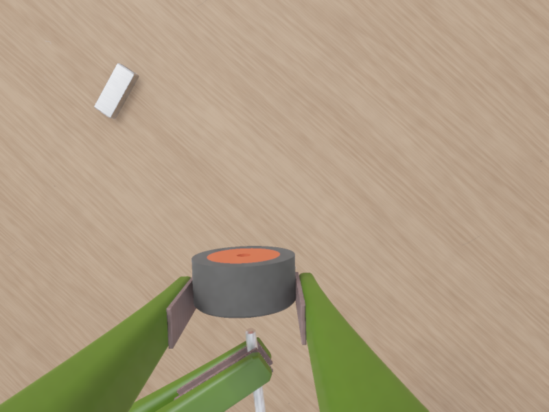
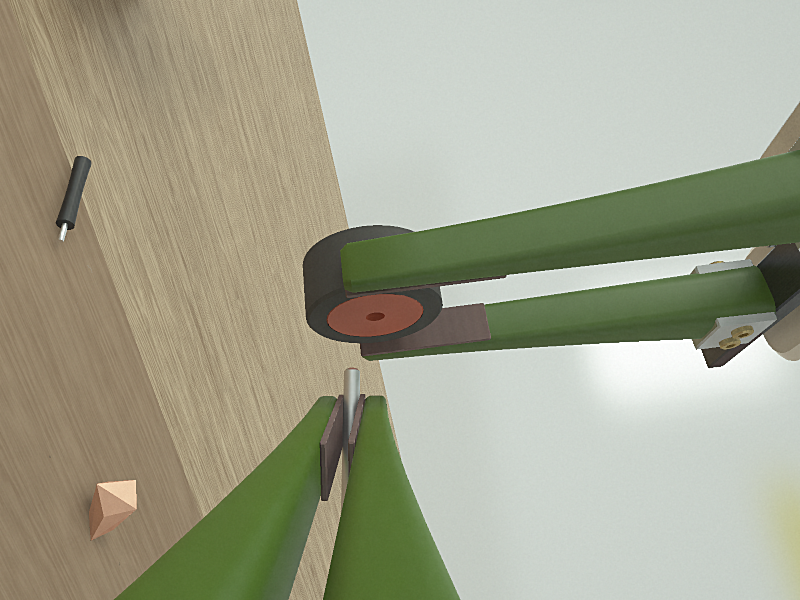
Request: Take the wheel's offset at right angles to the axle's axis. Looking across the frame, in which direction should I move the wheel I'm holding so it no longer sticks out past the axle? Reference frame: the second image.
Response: To the left.

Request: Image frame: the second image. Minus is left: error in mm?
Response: 5.6 mm

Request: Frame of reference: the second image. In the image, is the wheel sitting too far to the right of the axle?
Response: Yes

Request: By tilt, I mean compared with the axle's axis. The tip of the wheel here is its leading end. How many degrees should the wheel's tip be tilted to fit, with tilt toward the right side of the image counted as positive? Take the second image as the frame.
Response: -6°

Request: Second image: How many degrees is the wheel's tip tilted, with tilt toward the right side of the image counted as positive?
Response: 6°

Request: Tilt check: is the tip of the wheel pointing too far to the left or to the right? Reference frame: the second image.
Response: right

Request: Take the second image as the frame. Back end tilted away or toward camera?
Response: away
